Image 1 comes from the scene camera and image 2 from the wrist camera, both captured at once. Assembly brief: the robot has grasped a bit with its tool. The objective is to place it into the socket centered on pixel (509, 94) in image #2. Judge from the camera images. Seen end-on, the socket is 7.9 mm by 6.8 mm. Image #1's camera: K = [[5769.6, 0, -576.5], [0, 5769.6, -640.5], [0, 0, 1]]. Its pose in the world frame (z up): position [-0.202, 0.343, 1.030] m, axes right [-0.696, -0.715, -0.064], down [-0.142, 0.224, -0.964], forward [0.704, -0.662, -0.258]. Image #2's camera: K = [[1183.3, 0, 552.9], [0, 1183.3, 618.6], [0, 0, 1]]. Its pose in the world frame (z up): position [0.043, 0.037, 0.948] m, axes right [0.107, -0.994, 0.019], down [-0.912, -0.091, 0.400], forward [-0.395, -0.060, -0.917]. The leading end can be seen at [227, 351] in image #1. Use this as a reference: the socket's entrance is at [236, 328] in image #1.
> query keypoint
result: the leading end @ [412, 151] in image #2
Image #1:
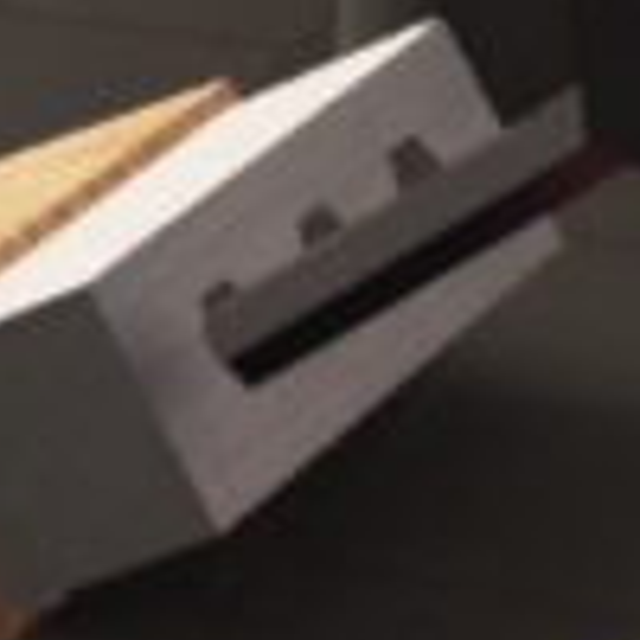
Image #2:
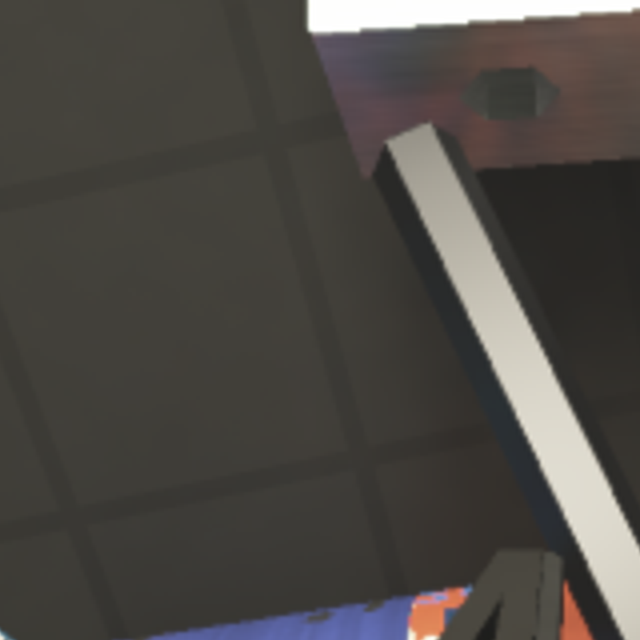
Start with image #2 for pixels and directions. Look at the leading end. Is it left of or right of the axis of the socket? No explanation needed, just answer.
Left
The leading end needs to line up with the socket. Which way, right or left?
Right
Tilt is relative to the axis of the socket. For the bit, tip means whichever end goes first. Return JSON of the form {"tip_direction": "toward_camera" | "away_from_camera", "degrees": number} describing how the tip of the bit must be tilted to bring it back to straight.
{"tip_direction": "toward_camera", "degrees": 7}
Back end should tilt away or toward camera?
away
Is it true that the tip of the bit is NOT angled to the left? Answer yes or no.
no
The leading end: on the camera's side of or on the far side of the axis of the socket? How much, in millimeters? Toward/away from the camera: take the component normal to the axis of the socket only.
0.5 mm to the far side
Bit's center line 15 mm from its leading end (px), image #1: [402, 246]
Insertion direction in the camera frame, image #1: [-0.66, 0.41, 0.63]
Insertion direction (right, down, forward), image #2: [-0.07, -0.99, 0.13]
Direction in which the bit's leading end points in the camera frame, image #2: [-0.41, -0.89, 0.21]
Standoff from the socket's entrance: 4.0 mm
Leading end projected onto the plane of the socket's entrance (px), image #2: [409, 102]
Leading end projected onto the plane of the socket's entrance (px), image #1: [185, 368]
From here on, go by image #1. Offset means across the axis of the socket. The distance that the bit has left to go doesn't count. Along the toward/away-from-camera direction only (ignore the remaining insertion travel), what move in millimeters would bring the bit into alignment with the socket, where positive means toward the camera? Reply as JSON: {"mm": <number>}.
{"mm": -7.5}
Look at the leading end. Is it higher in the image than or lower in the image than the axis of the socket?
Lower
